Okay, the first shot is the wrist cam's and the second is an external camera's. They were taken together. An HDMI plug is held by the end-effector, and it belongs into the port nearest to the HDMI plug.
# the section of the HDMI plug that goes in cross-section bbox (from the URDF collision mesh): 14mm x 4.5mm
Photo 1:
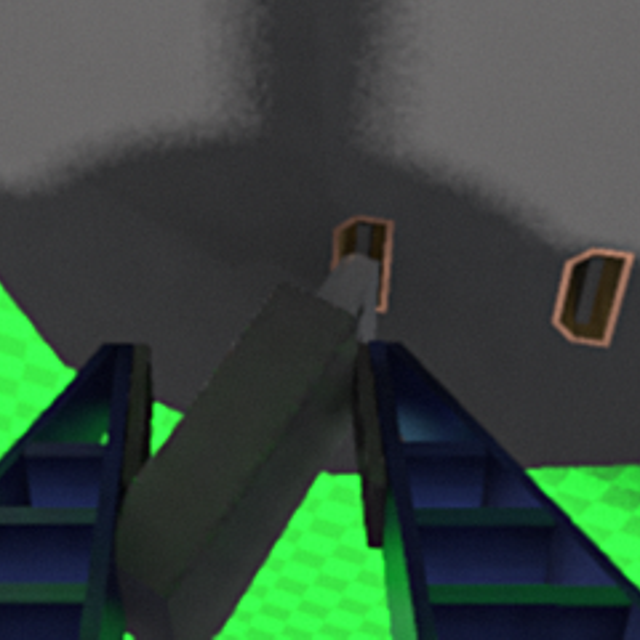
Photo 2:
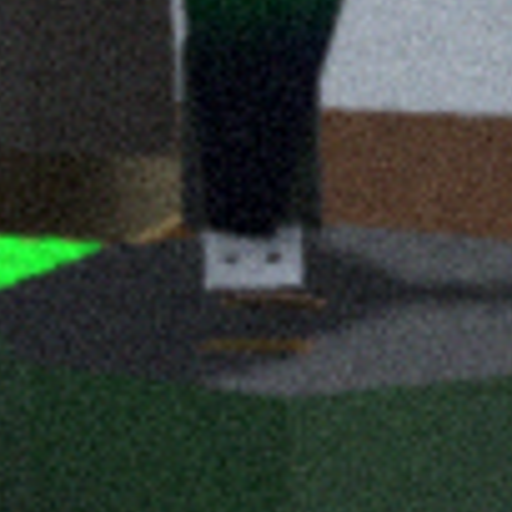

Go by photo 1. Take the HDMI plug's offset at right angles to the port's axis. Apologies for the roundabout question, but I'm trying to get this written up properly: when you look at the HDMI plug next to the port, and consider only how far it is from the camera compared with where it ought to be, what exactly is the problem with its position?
It's too far from the camera

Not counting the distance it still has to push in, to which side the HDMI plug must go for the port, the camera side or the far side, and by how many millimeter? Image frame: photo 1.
To the camera side, 2.5 mm.

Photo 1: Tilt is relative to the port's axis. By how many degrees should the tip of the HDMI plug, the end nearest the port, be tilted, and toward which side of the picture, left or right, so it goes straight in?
21° to the left

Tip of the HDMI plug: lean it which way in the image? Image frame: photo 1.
Left

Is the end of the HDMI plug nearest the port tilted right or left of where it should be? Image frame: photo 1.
right

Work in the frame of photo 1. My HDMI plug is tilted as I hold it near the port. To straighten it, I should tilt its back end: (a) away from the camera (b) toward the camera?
b
